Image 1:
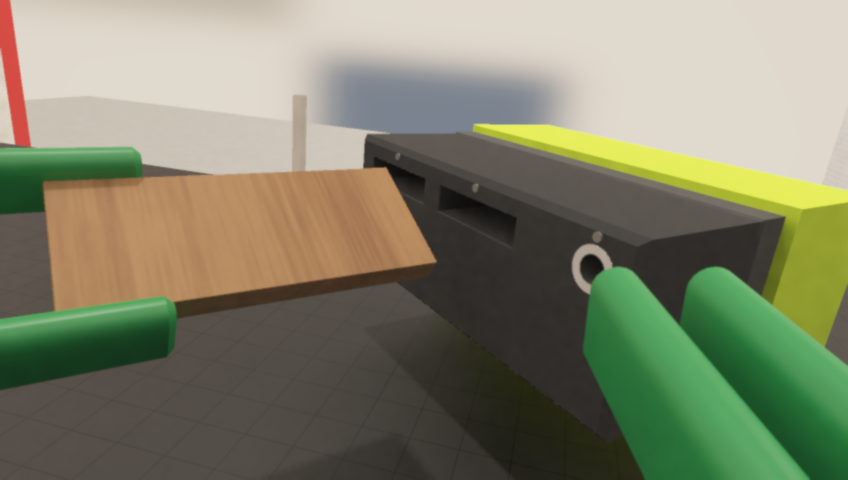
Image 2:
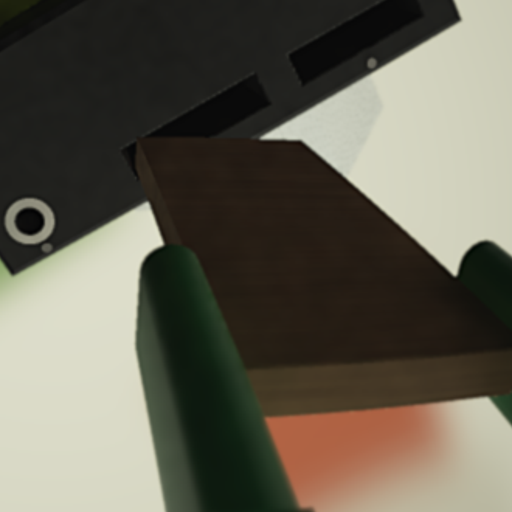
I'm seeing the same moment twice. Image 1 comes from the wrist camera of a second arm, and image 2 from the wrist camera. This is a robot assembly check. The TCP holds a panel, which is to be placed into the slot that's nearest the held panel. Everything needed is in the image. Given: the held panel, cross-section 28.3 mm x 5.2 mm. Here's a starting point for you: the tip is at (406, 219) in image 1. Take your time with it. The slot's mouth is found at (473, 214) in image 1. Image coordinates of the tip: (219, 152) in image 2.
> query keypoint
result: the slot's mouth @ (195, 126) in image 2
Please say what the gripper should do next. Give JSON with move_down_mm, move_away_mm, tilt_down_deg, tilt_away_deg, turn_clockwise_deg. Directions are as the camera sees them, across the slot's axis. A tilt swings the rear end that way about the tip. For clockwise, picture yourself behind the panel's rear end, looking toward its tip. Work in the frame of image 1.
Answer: {"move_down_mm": 0.2, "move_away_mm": -0.5, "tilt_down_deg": 0, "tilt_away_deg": 0, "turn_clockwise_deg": -31}
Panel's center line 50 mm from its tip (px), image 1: (165, 243)
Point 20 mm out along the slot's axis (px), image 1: (401, 221)
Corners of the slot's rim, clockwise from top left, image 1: (440, 185), (515, 218), (511, 247), (437, 210)
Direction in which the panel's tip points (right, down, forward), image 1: [0.84, -0.10, 0.53]
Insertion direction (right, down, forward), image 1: [0.84, -0.10, 0.53]
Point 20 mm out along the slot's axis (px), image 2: (219, 156)
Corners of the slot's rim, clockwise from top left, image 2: (119, 150), (254, 73), (270, 103), (137, 179)
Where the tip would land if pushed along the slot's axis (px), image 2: (198, 125)
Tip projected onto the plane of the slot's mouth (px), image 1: (471, 213)
